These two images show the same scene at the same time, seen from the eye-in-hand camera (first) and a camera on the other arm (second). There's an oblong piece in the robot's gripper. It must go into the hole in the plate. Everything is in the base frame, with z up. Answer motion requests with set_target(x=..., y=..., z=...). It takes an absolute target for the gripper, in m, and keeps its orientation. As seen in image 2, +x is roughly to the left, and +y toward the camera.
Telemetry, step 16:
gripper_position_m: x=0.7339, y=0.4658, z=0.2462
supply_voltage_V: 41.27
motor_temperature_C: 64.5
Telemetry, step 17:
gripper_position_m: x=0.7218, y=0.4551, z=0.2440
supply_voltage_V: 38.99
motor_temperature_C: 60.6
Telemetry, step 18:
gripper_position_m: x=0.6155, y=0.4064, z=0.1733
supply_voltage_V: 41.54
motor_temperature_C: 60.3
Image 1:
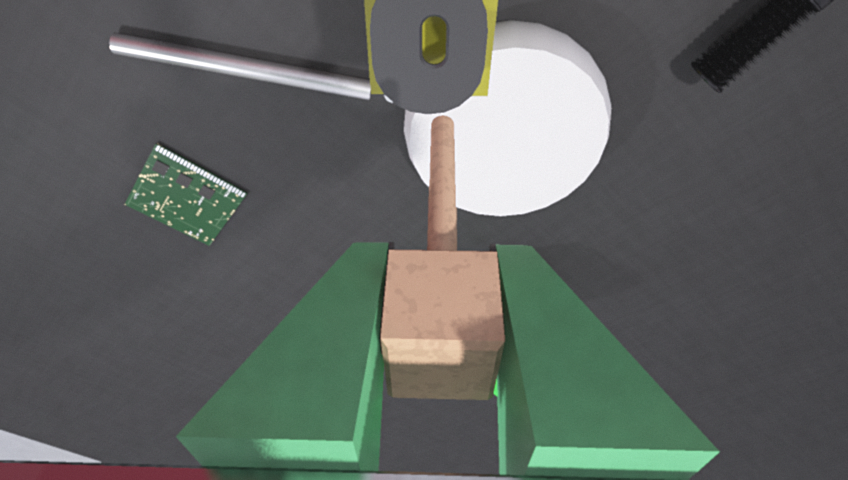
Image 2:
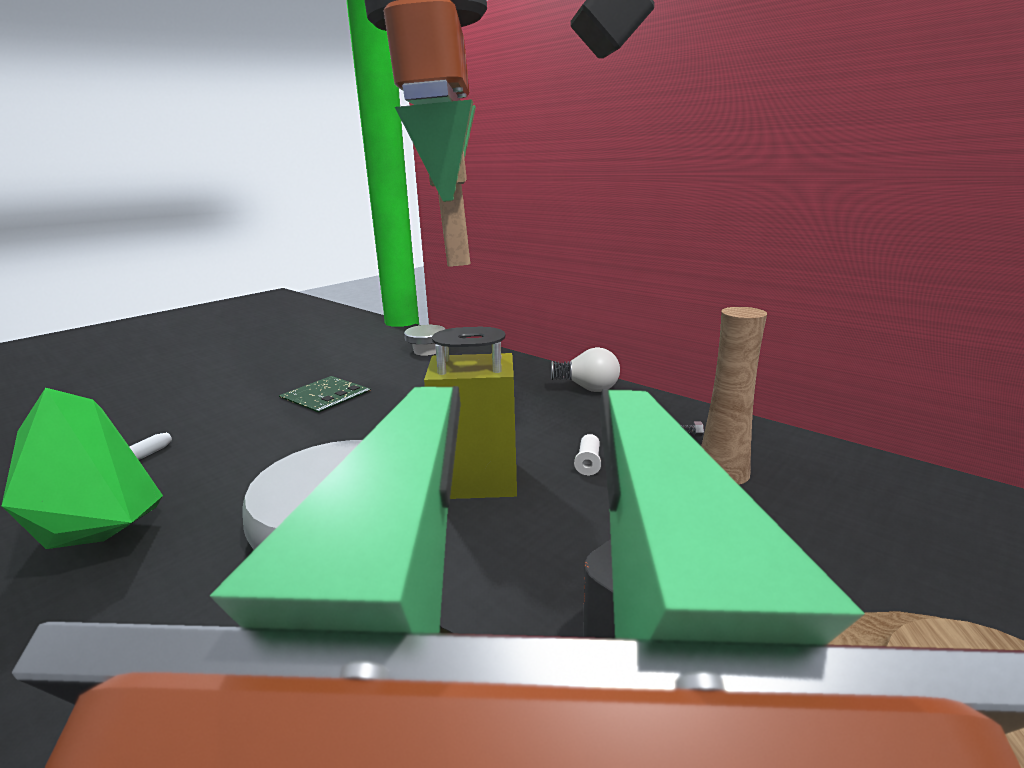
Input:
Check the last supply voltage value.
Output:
41.54 V
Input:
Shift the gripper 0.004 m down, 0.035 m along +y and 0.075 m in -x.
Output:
set_target(x=0.5405, y=0.4414, z=0.1693)
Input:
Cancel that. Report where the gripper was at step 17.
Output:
x=0.7218, y=0.4551, z=0.2440
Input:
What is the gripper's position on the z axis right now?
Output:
0.1733
